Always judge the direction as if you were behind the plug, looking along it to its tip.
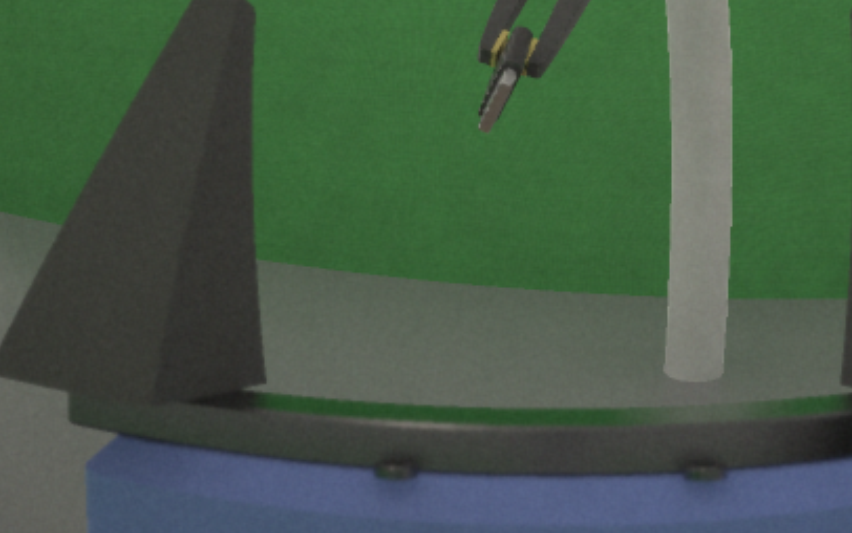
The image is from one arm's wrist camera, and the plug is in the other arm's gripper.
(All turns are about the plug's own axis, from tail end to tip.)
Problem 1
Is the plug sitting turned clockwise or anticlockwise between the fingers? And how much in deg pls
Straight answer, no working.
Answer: Anticlockwise, 14°
